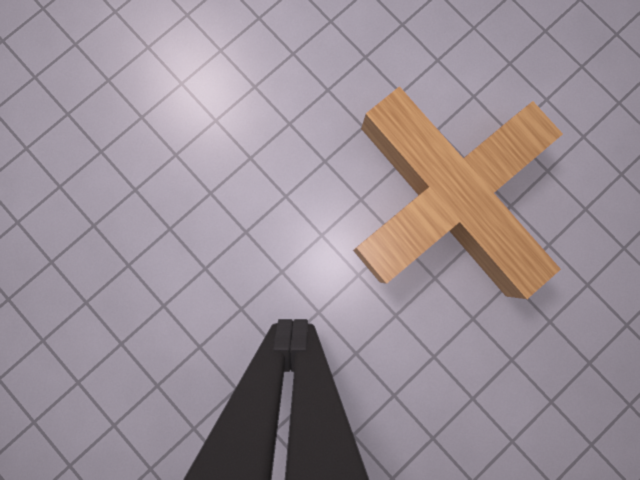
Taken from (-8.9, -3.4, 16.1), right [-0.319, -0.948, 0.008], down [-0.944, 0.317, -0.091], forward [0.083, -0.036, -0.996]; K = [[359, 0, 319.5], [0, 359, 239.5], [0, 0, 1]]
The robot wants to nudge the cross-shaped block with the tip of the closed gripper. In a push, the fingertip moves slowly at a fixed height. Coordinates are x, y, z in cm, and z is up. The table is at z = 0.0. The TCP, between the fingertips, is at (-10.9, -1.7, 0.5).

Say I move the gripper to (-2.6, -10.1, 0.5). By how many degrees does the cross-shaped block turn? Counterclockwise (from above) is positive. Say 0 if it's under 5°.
-56

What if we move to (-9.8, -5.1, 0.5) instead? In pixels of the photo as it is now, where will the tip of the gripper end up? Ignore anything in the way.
(360, 279)

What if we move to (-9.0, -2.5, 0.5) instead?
(298, 279)

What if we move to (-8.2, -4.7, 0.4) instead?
(339, 246)

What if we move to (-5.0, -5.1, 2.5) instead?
(326, 162)
